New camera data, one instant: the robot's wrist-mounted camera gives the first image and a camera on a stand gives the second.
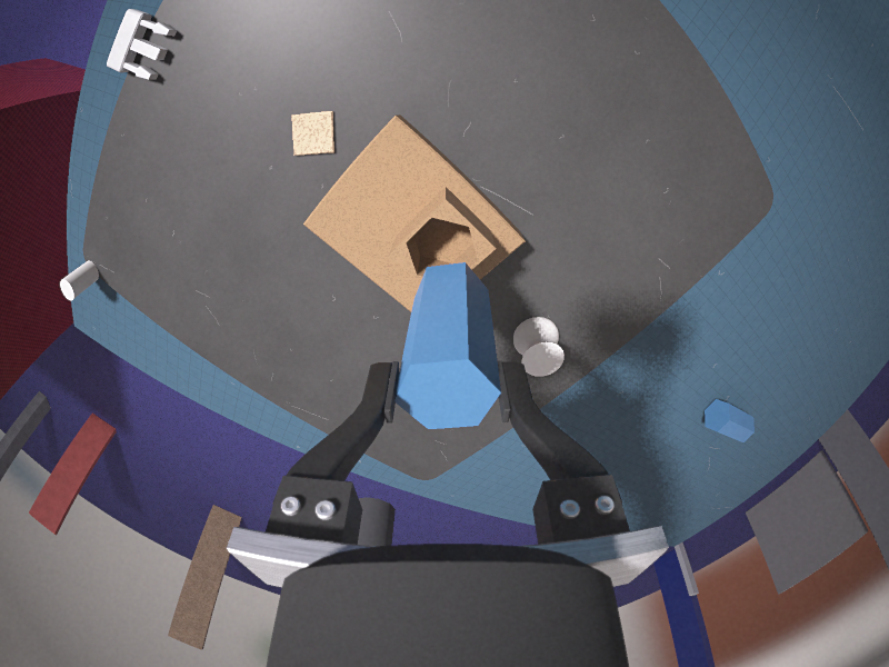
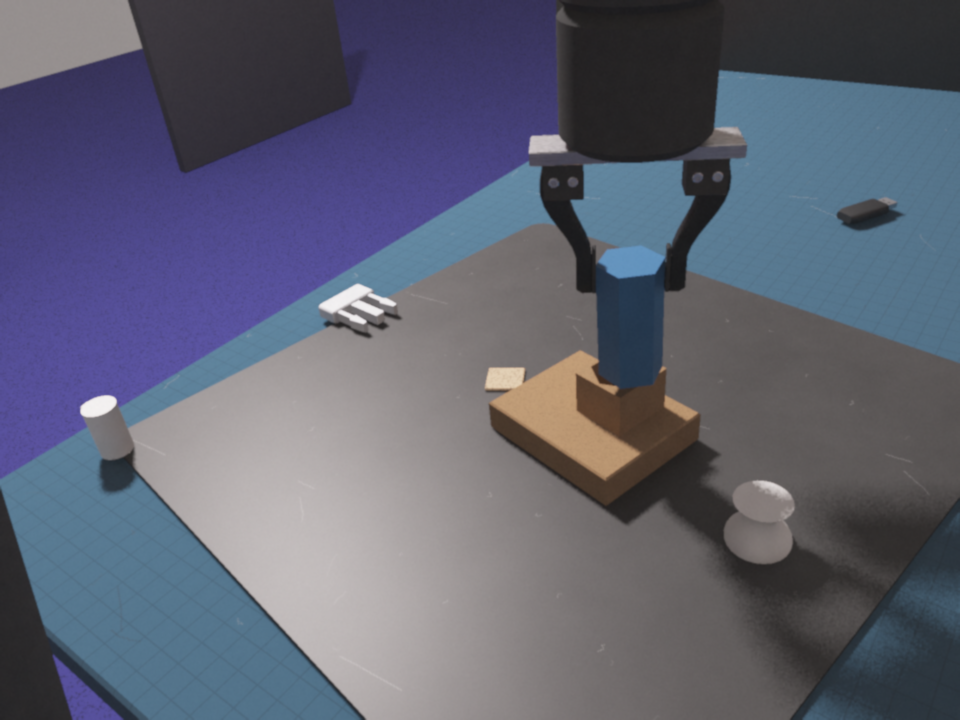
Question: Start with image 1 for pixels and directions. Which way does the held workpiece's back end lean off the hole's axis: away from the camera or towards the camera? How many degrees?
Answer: 1.0 deg away

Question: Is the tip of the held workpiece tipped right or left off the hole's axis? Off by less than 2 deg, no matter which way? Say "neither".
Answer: neither

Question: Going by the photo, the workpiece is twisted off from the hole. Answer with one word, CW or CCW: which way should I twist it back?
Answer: CW

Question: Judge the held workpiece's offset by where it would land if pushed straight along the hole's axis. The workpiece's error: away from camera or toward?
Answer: Away from the camera.

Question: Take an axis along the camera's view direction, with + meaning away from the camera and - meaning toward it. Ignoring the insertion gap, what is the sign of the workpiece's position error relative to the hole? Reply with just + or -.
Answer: +

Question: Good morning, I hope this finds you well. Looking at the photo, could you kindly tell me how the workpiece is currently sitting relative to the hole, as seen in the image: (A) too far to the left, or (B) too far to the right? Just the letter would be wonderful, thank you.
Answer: B

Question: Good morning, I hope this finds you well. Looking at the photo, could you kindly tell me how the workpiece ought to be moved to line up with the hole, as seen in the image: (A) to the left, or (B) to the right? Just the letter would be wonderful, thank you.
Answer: A
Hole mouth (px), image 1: [442, 251]
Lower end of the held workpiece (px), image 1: [450, 293]
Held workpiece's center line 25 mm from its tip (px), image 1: [449, 327]
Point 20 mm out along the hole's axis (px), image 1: [441, 270]
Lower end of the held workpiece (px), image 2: [630, 370]
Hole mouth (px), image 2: [620, 370]
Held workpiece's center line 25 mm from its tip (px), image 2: [630, 328]
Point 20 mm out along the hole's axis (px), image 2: [621, 338]
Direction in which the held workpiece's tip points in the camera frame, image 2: [0.11, 0.81, 0.57]
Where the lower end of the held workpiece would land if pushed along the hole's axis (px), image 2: [630, 387]
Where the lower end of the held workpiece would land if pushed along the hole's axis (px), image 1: [450, 282]

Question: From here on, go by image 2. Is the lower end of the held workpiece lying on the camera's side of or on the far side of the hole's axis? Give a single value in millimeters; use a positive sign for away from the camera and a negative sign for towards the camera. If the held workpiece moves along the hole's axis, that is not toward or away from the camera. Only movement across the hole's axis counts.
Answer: -14.7

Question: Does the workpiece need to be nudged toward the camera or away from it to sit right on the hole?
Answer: Away from it
